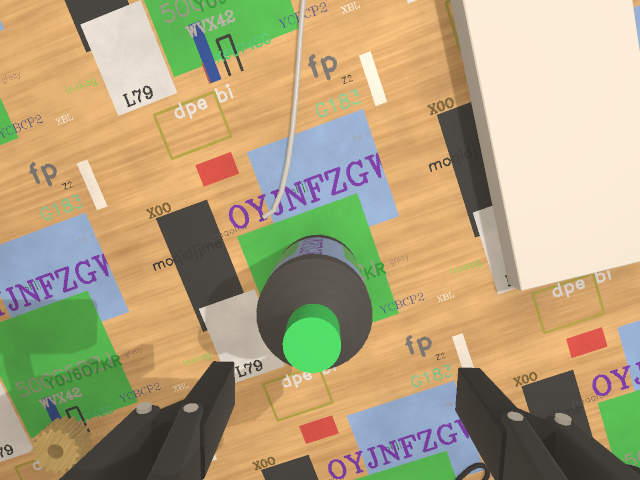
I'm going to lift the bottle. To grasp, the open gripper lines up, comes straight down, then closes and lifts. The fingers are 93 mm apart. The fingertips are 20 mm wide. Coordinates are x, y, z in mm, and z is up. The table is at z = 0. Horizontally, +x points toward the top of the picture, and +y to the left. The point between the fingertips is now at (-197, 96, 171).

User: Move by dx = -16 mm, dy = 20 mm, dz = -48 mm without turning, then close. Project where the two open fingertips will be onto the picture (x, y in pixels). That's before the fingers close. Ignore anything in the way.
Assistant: (218, 368) and (390, 372)

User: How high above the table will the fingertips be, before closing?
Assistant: 123 mm

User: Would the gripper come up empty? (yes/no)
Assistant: yes
